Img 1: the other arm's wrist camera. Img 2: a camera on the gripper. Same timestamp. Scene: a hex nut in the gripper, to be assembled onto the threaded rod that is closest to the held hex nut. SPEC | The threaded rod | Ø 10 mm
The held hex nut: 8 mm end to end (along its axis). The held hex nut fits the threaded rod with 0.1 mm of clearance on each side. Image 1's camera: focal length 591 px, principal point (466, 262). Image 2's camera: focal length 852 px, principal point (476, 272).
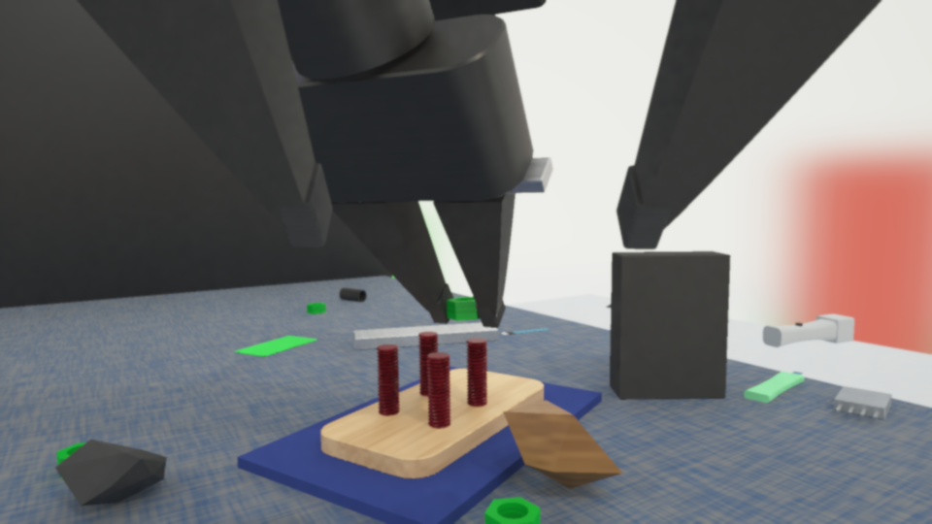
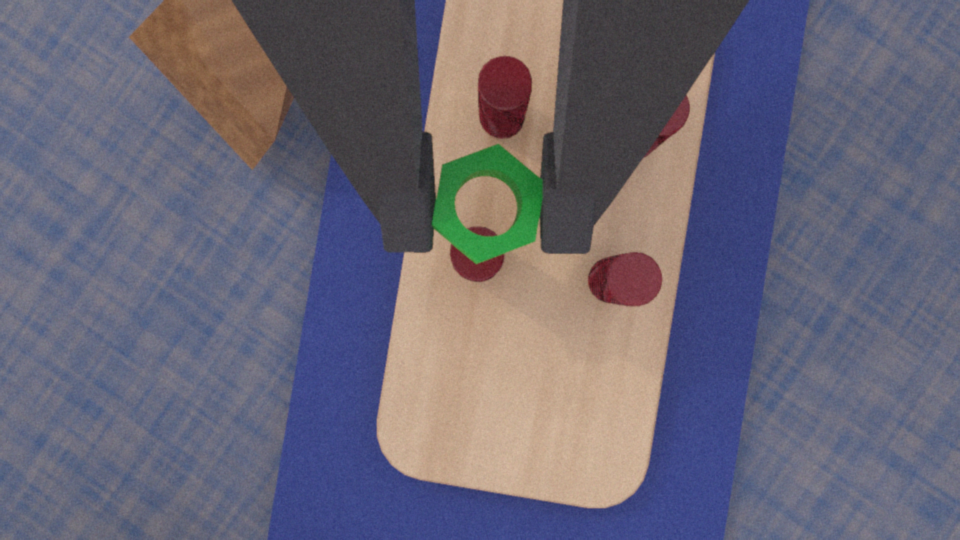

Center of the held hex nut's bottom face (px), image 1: (467, 317)
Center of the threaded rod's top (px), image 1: (476, 340)
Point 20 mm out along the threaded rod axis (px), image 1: (476, 298)
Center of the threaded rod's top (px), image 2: (477, 253)
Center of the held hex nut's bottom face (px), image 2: (485, 207)
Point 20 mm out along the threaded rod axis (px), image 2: (475, 248)
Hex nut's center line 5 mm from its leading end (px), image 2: (487, 205)
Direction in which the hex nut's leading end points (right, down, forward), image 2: [-0.05, 0.01, 1.00]
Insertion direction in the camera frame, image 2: [0.01, 0.01, 1.00]
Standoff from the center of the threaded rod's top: 12 mm
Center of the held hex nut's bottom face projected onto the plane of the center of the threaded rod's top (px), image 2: (485, 214)
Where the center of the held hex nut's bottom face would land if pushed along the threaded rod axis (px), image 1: (467, 343)
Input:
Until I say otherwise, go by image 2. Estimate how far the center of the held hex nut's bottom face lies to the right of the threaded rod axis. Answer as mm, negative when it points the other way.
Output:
1
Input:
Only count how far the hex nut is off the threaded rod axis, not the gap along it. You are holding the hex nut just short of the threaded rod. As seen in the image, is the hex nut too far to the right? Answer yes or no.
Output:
Yes
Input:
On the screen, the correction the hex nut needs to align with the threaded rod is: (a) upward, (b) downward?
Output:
(b) downward
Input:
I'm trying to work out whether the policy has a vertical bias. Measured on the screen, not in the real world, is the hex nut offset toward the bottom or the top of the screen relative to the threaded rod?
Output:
Top
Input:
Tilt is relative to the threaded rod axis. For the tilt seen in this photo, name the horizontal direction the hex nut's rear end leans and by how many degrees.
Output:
Right, 4°
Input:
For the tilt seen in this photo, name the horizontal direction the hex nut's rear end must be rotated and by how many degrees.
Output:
Left, 4°
